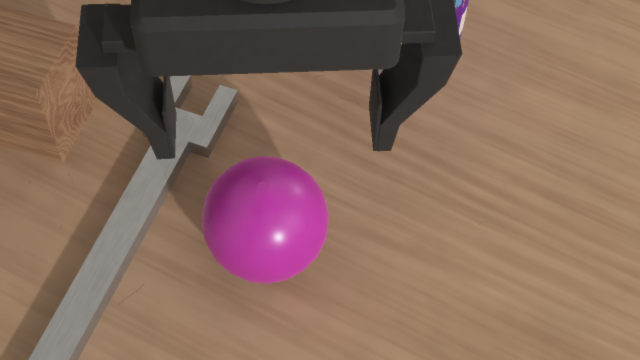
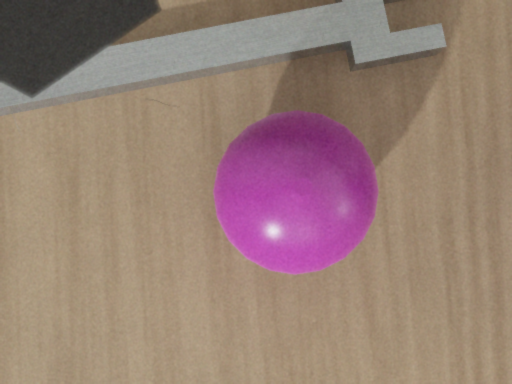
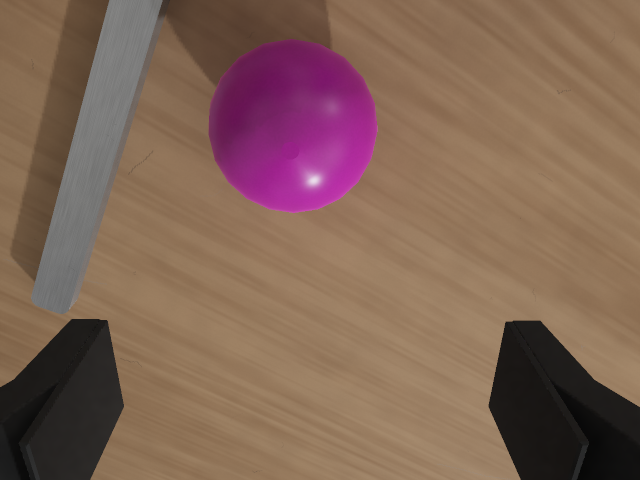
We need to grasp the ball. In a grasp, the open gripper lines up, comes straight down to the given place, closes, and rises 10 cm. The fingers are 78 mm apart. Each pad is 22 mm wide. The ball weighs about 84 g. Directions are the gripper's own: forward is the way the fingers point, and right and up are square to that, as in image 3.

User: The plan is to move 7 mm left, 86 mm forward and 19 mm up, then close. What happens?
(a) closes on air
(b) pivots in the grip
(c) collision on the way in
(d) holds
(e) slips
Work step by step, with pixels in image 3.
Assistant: Open fingertips: (174, 156) and (402, 158)
Their height above the table: 59 mm
Way in: clear.
The fingers overlap it by 6 mm from their tips.
They meet a corner or a slope.
That's too steep for friction to hold.
Answer: e

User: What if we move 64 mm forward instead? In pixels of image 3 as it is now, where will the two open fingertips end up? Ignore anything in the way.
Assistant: (186, 235) and (430, 236)
